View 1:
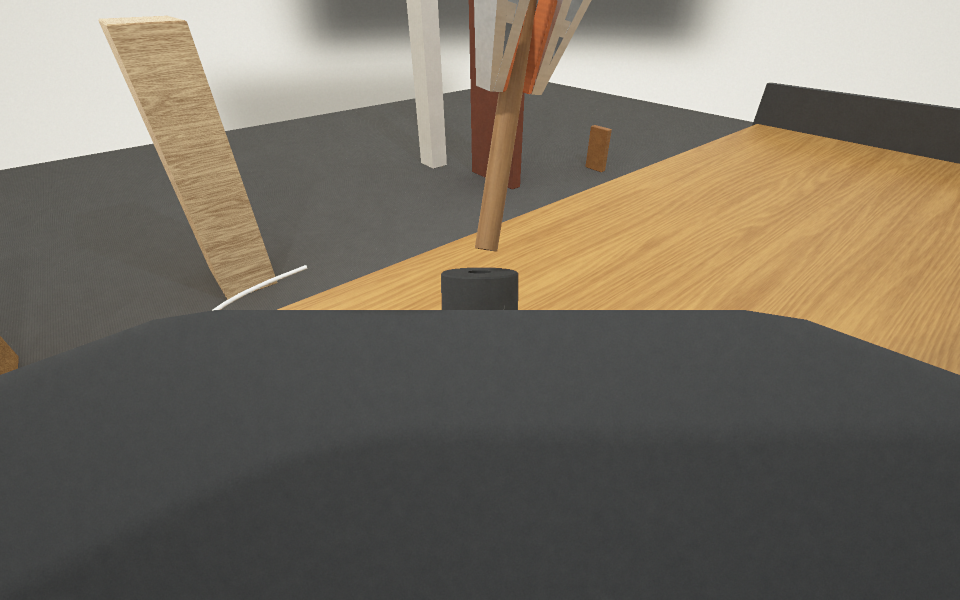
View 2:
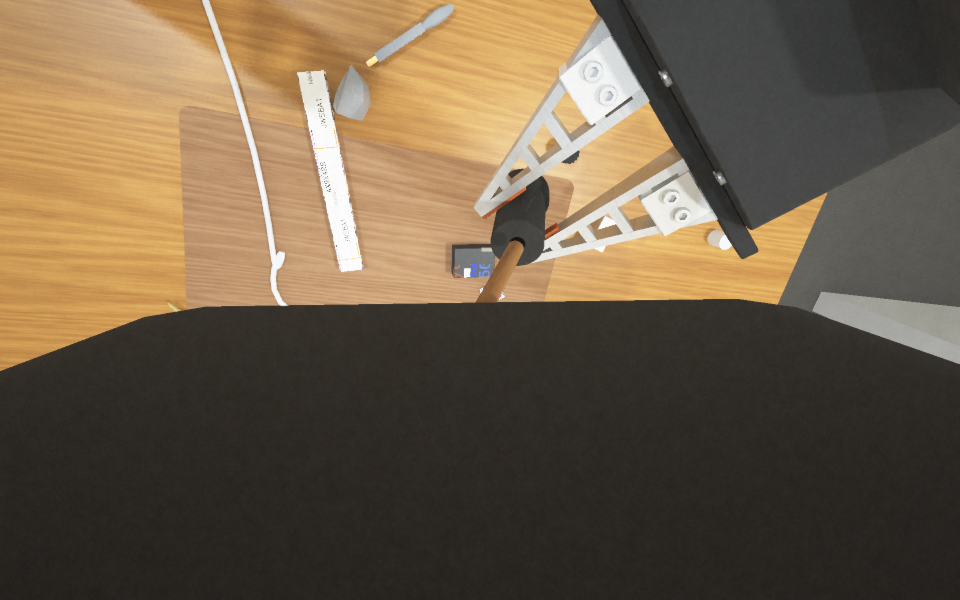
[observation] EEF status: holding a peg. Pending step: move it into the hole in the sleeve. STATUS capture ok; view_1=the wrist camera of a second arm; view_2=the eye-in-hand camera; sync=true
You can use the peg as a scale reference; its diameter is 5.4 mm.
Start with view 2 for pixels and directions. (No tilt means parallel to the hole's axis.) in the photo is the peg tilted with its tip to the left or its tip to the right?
right
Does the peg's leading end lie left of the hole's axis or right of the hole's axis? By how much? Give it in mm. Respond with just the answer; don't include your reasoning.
0.3 mm left
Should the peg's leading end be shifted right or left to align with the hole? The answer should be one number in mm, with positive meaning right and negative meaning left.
0.3
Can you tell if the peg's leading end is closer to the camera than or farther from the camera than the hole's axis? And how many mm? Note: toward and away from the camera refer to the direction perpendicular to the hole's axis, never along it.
1.8 mm closer
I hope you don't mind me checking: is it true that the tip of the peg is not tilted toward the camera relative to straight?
Yes
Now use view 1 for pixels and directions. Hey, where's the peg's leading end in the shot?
(486, 249)
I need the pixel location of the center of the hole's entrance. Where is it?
(479, 271)
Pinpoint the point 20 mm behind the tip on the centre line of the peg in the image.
(499, 164)
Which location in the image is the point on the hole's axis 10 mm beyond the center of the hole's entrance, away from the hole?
(479, 229)
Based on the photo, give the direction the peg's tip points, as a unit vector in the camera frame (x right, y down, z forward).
[-0.15, 0.99, 0.08]
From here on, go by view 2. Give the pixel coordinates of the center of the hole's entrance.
(517, 244)
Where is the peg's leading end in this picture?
(515, 247)
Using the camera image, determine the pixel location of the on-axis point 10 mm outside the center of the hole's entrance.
(515, 260)
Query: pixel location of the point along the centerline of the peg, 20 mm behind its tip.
(498, 279)
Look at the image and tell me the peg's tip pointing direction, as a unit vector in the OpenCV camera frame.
[0.32, -0.56, 0.76]
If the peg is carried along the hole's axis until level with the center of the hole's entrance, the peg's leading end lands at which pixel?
(516, 239)
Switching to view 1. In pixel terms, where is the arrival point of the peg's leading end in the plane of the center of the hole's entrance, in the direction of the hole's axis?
(486, 272)
